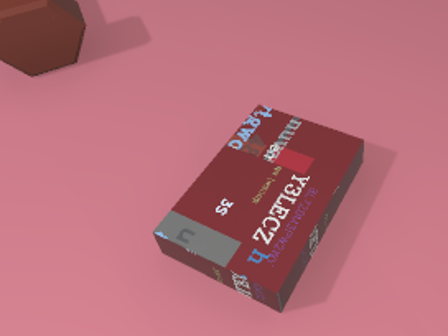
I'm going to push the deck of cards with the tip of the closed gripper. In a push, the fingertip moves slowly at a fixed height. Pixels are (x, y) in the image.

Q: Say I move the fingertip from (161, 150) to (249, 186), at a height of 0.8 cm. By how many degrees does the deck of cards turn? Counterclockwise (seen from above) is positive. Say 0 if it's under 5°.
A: 0

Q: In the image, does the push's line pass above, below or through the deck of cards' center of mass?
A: Through it

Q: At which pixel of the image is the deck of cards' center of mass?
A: (268, 193)

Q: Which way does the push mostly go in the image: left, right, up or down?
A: right
